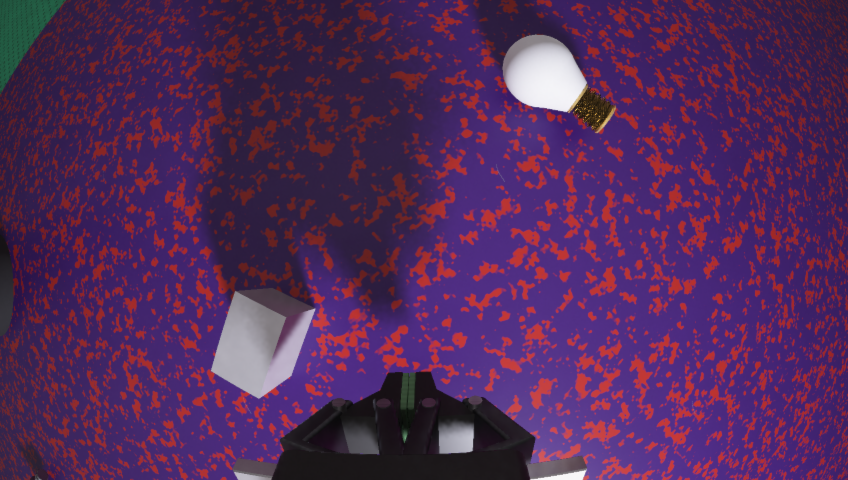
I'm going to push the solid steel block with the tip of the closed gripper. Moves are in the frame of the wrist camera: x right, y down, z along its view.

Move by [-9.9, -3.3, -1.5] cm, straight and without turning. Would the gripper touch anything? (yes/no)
yes

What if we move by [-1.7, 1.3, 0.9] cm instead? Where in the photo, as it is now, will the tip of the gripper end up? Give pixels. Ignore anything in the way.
[371, 410]
